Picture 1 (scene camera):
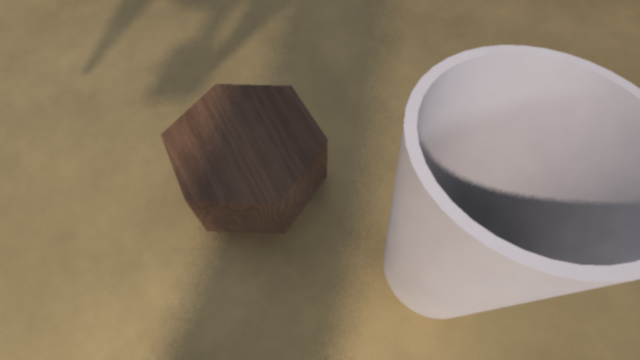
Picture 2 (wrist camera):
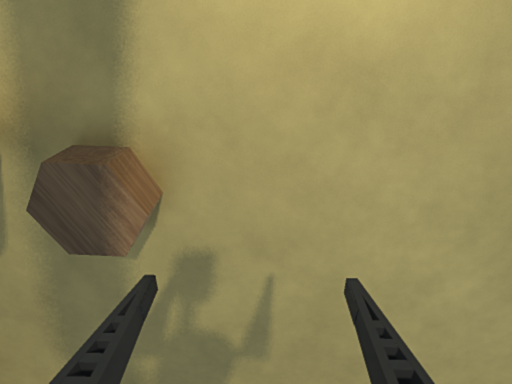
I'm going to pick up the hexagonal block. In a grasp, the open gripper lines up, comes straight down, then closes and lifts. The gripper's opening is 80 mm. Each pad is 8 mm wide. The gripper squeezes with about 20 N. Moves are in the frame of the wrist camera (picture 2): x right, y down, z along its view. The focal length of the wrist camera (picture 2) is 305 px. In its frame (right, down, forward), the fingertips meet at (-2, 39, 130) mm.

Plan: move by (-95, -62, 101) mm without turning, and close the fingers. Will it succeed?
No

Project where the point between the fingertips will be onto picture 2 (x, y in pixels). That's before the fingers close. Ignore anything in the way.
(126, 161)

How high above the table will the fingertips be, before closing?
7 mm
